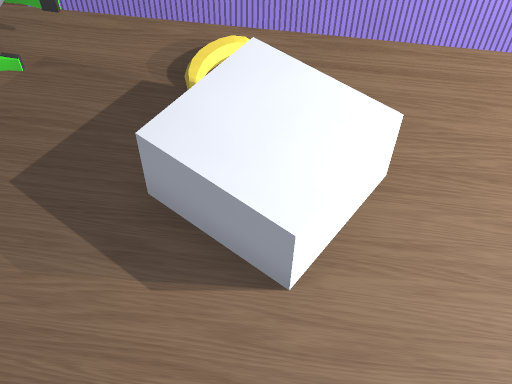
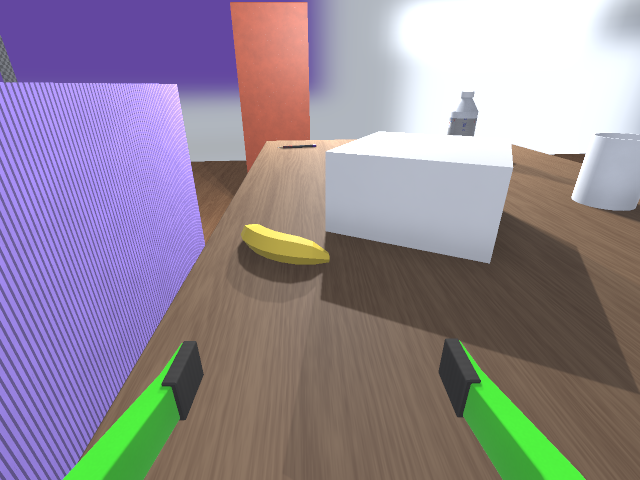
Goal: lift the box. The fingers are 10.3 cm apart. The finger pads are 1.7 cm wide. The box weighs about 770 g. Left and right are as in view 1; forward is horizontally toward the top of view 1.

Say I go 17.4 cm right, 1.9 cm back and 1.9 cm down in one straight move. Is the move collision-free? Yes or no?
Yes
